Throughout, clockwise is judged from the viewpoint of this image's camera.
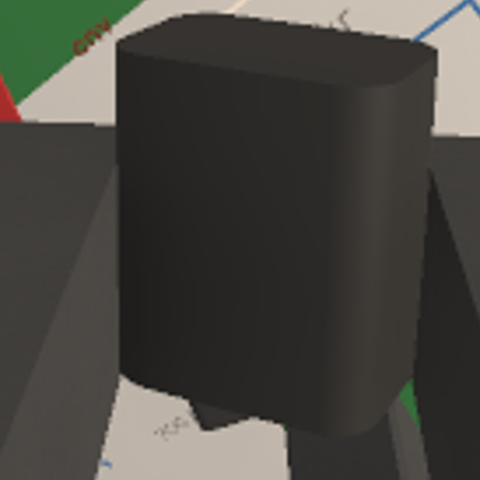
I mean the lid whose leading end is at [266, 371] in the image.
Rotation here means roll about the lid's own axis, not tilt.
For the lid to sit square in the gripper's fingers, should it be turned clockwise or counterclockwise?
counterclockwise
